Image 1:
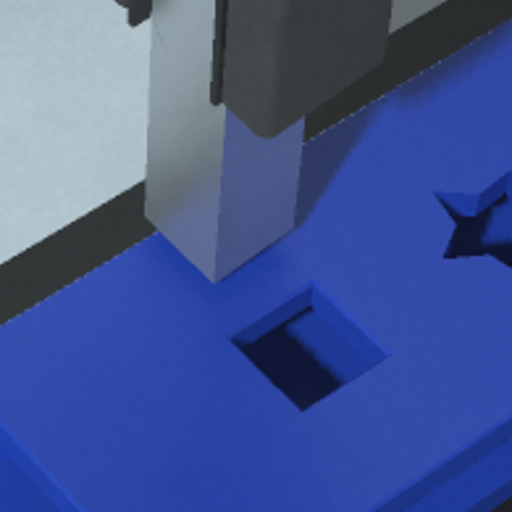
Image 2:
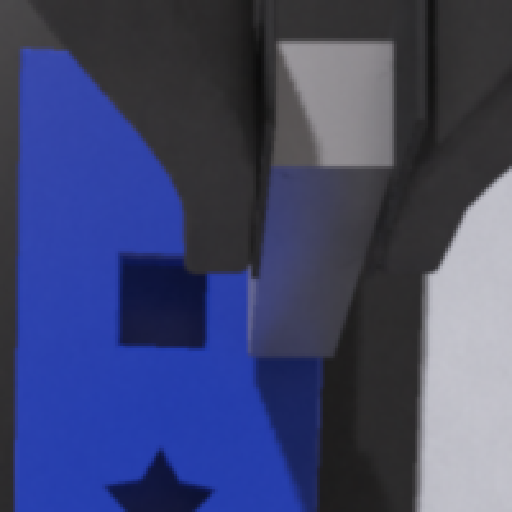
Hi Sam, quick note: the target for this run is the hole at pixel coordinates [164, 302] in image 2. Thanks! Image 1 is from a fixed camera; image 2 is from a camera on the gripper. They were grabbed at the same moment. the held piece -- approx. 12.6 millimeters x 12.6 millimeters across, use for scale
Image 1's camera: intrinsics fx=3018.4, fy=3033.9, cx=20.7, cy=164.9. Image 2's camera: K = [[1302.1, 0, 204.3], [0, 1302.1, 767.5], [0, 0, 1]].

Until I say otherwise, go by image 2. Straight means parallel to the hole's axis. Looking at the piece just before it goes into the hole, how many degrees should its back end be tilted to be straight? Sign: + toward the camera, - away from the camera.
+4°

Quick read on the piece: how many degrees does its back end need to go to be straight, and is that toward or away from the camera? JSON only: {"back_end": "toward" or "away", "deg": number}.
{"back_end": "toward", "deg": 4}

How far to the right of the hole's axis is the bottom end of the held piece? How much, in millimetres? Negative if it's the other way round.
18.6

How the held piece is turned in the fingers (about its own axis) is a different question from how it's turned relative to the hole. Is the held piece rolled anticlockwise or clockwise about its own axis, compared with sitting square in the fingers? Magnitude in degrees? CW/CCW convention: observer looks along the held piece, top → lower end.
0°

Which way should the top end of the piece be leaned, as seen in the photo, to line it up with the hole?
Right

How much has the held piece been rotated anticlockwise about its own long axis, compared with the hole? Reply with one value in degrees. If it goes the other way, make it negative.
1
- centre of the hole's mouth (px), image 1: (308, 344)
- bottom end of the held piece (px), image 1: (218, 221)
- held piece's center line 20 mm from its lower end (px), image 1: (225, 122)
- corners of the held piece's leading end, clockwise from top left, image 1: (144, 215), (223, 160), (293, 227), (213, 284)
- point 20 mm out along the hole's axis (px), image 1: (323, 235)
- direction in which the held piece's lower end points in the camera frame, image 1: [0.01, 0.58, 0.82]
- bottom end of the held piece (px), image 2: (290, 315)
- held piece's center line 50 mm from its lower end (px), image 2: (320, 157)
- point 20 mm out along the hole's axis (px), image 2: (168, 261)
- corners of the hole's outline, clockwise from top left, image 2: (121, 255), (209, 259), (206, 348), (119, 345)
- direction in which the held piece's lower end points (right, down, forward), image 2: [0.00, 0.00, 1.00]
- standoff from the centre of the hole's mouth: 2.8 mm
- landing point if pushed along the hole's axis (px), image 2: (288, 320)
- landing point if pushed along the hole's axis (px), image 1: (217, 237)

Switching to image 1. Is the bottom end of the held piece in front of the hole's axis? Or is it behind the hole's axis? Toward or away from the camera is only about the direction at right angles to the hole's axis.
behind

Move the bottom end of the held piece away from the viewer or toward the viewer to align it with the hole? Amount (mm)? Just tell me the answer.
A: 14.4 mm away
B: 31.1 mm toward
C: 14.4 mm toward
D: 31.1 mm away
C
